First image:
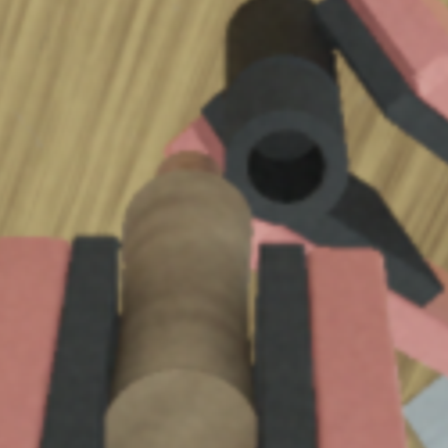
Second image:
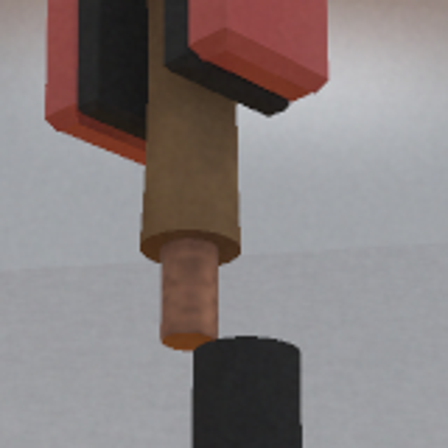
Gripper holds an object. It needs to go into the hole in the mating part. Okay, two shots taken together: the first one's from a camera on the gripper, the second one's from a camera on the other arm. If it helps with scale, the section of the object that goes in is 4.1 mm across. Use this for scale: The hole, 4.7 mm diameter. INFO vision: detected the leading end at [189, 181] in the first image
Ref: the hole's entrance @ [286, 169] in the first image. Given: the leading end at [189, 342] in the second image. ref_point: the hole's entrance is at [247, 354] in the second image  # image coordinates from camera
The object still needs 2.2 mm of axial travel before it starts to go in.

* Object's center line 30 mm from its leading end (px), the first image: [181, 431]
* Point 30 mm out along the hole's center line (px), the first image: [299, 413]
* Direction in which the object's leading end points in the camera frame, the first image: [-0.01, -0.45, 0.89]
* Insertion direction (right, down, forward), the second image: [0.01, 0.98, -0.21]
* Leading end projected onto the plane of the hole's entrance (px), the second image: [188, 371]
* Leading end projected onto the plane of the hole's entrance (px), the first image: [190, 167]
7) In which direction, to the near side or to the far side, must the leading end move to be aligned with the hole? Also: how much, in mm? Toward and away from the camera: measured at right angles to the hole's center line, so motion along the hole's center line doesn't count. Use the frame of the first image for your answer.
Far side, 0.1 mm
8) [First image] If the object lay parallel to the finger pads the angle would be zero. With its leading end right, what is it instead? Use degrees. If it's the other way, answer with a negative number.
-0.5
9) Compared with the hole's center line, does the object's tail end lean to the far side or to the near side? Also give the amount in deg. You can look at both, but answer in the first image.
Near side, 0.3°
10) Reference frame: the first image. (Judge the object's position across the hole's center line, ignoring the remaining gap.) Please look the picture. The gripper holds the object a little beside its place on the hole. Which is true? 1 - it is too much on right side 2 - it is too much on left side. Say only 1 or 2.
2
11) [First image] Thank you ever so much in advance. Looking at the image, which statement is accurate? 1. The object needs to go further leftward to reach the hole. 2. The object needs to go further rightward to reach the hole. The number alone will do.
2
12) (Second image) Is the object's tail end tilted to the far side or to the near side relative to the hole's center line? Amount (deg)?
0.0°
